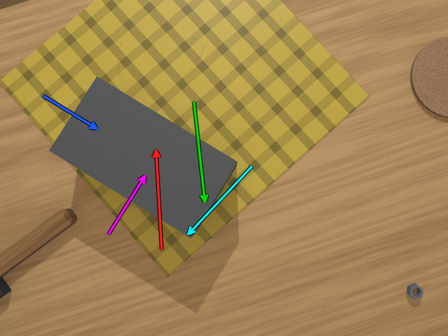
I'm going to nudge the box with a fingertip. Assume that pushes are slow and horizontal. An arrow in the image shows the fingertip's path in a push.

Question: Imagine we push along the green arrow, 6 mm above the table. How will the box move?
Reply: It slides, and turns clockwise by about 35° (seen from above).

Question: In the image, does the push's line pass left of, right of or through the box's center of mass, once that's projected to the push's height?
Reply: Right of it
